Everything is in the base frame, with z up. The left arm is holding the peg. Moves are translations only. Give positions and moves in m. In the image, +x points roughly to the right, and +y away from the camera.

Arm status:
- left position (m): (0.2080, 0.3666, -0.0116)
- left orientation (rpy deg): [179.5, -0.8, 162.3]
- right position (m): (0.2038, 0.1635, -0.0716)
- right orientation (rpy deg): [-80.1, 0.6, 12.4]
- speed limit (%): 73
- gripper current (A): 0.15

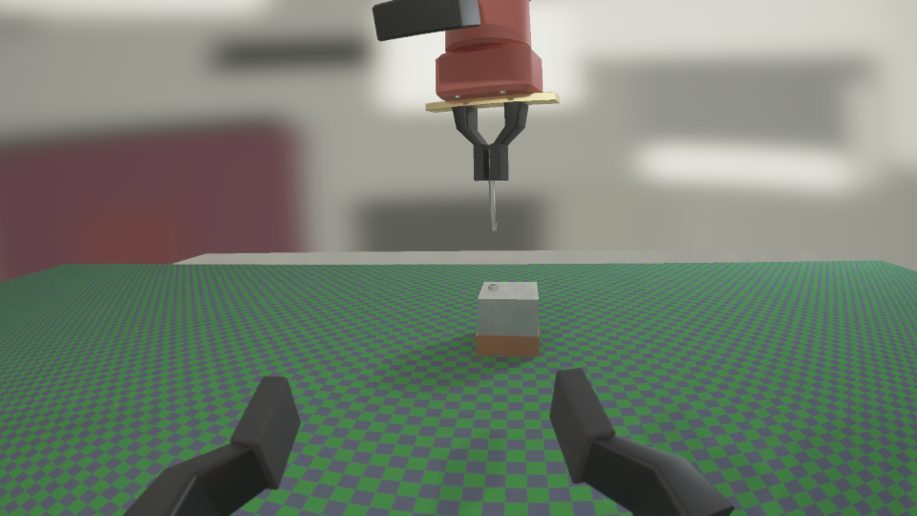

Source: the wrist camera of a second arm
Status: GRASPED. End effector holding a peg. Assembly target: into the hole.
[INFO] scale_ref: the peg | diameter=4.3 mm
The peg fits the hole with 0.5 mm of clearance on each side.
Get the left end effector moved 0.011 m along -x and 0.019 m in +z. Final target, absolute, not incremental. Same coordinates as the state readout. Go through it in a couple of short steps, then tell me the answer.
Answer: Now at (0.2080, 0.3666, -0.0116)
Move by (-0.0110, 0.0000, 0.0190)
x: 0.2080 - 0.0110 = 0.1970
y: 0.3666 + 0.0000 = 0.3666
z: -0.0116 + 0.0190 = 0.0074
So: (0.1970, 0.3666, 0.0074)
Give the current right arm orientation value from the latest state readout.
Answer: [-80.1, 0.6, 12.4]
